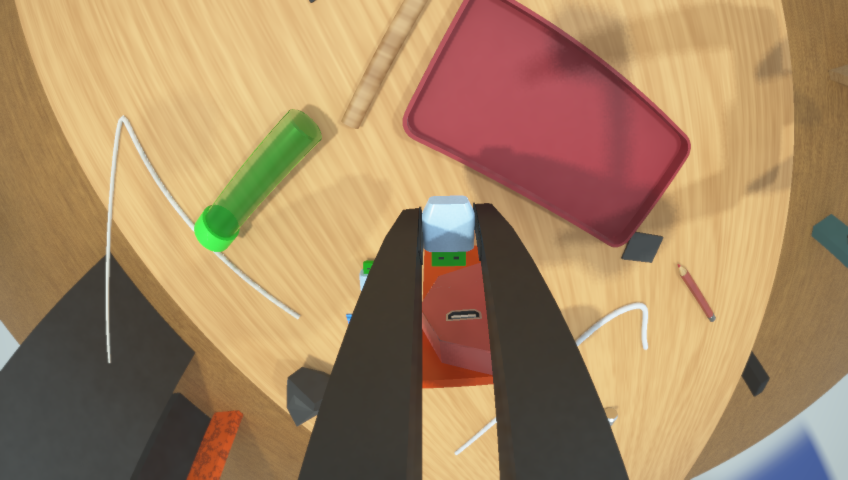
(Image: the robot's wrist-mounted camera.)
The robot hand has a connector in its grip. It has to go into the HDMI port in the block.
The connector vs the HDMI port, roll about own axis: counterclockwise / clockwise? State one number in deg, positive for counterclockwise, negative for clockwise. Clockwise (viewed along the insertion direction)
0

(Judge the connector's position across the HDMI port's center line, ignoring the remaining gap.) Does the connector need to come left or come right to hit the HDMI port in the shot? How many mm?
Right, 5.3 mm

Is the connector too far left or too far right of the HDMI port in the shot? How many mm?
Left, 5.3 mm

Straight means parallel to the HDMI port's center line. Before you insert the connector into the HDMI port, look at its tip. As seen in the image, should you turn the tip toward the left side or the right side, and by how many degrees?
The right side, 3 degrees
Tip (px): x=448, y=263
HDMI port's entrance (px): x=463, y=314
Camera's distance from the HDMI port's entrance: 16.3 cm
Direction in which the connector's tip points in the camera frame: [0.05, 0.85, 0.53]
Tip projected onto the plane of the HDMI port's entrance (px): x=452, y=313
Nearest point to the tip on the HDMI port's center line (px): x=461, y=264
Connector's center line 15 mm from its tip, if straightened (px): x=446, y=232
